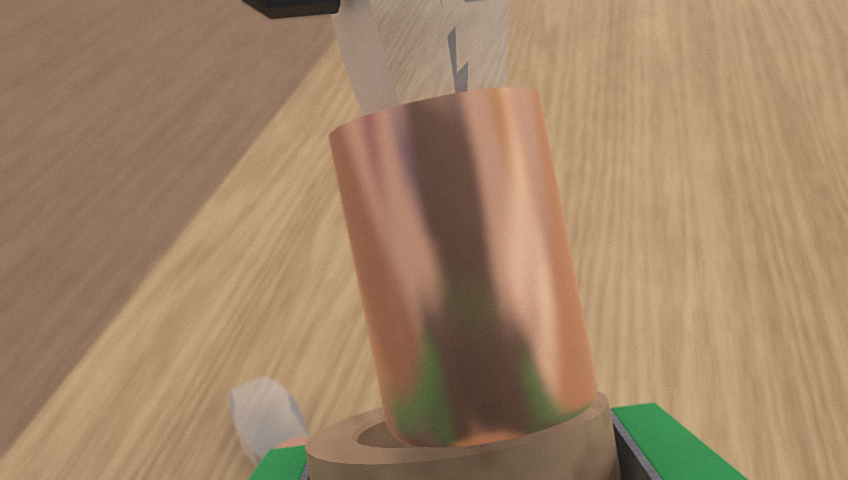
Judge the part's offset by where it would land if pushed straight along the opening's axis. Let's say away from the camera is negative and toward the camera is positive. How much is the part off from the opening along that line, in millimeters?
+11.0 mm

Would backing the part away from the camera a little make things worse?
No

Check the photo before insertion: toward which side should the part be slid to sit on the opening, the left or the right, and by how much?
The left, 3.1 mm

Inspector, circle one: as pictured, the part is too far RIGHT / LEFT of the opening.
Right

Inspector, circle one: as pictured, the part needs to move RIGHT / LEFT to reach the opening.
Left

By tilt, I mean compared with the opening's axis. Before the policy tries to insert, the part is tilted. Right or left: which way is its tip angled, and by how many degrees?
Right, 2 degrees

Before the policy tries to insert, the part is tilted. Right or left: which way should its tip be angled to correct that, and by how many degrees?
Left, 2 degrees

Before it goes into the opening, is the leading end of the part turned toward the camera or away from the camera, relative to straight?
away

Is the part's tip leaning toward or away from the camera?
It's leaning away from the camera.

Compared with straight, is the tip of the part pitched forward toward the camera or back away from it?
The tip is pitched back away from the camera.
